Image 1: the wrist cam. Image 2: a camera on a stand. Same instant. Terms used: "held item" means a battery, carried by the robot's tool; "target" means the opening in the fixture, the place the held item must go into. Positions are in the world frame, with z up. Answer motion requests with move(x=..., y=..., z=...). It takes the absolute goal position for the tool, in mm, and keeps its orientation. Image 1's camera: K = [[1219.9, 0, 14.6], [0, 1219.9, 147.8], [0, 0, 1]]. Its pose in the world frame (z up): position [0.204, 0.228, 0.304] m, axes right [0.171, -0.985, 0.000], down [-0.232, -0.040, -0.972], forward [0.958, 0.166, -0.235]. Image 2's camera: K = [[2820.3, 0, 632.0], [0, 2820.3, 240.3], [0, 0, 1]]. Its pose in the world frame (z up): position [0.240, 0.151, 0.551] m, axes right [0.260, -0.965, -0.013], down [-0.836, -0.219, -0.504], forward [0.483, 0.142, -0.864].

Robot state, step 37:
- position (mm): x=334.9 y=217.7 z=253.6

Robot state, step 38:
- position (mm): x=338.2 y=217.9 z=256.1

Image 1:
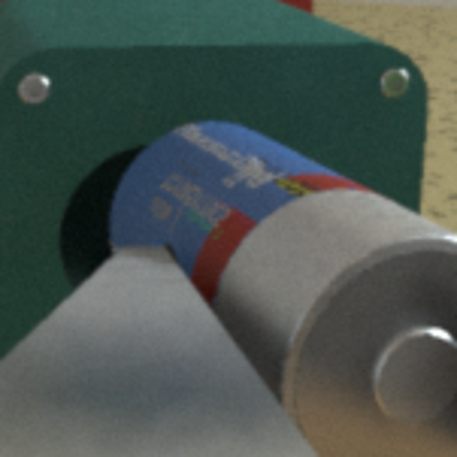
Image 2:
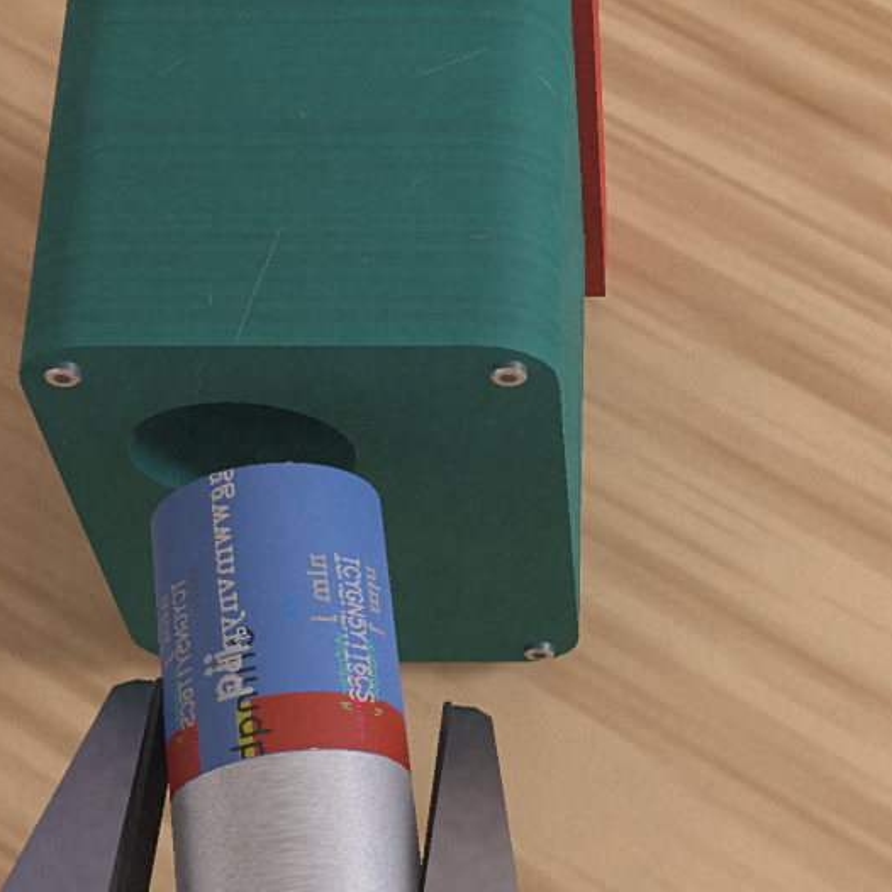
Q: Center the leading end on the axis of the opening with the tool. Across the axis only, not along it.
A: move(x=337.1, y=222.0, z=250.3)
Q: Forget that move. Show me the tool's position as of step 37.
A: x=334.9 y=217.7 z=253.6
